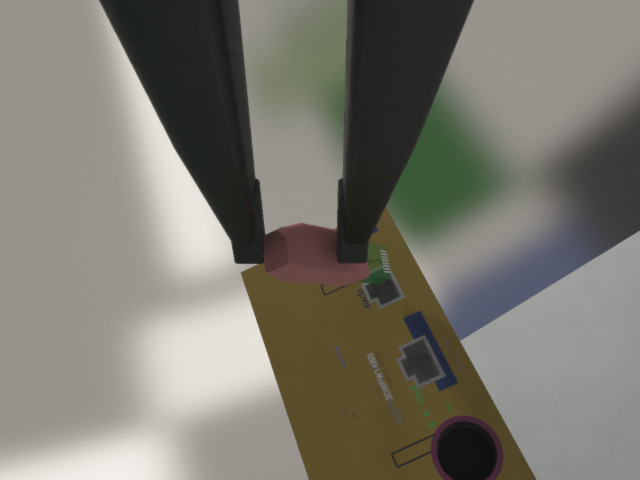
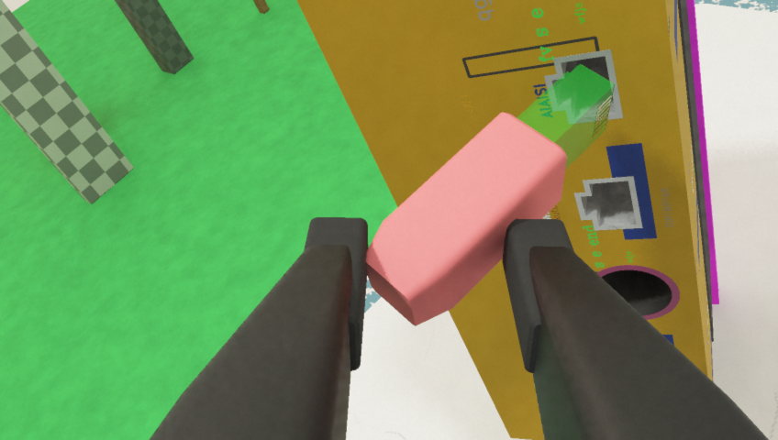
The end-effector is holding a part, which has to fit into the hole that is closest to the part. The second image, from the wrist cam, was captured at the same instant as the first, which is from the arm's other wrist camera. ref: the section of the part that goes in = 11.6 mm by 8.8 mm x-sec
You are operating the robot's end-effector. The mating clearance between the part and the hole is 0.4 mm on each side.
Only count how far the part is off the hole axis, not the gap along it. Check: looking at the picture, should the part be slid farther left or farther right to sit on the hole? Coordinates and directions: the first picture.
Farther left

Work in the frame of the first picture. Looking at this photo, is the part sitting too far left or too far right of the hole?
It's sitting too far right.

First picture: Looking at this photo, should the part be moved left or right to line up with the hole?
It should be moved left.

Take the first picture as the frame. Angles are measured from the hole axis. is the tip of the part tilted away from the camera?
yes

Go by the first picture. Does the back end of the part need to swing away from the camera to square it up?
Yes

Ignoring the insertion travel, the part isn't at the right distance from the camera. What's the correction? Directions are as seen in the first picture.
Bring it closer to the camera.

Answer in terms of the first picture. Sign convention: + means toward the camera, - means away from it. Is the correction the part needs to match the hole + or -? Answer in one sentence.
The correction is +.

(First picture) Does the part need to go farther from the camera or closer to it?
Closer to the camera, by 4 mm.

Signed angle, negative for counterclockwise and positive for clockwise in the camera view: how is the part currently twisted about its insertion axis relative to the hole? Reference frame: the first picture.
20°

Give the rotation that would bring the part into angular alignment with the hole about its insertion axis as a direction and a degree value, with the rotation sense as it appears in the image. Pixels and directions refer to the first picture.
anticlockwise 20 deg

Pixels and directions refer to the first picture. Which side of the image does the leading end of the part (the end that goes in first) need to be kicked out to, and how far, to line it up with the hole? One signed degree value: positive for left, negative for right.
34°

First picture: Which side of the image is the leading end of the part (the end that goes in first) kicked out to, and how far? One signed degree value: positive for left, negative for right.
-34°
